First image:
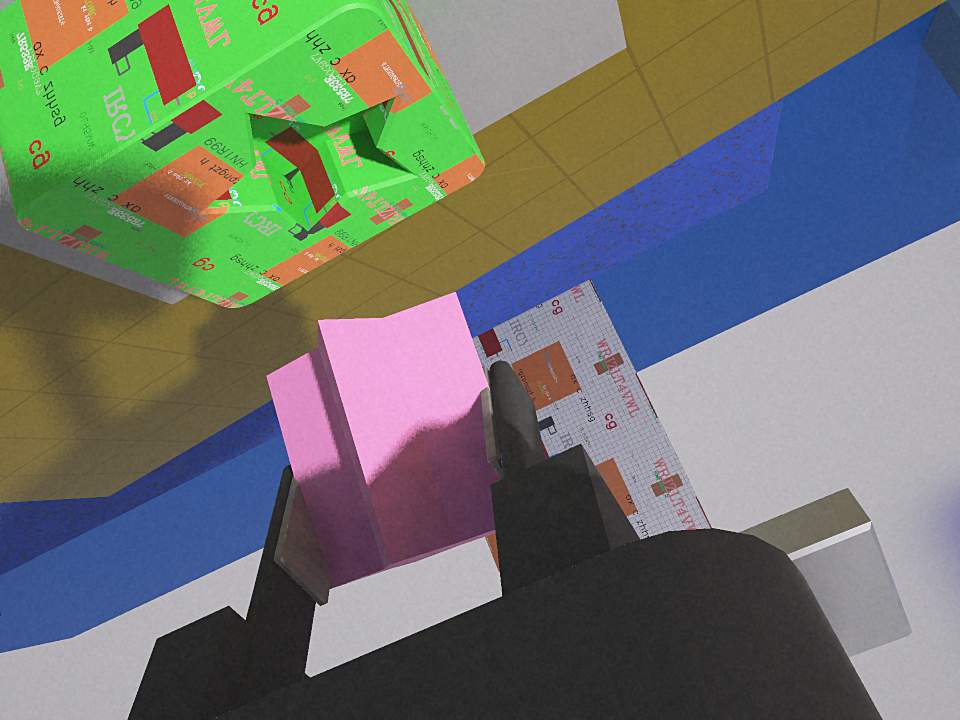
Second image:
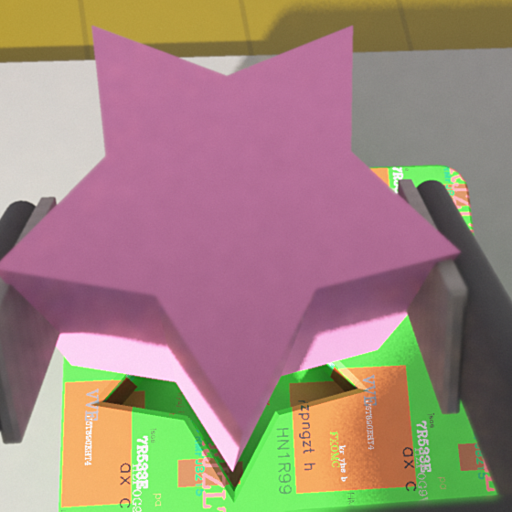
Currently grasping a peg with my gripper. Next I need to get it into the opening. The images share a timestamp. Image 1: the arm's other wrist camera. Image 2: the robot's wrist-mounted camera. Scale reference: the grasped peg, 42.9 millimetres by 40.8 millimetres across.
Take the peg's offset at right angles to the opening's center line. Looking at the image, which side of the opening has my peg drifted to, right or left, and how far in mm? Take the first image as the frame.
Left, 1.9 mm

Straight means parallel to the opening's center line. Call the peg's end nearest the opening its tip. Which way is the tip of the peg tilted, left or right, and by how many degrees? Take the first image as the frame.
Right, 3.3 degrees

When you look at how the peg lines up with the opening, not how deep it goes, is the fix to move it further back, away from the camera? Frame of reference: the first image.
Yes

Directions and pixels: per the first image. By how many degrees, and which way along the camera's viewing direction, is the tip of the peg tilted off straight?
2.9° toward the camera
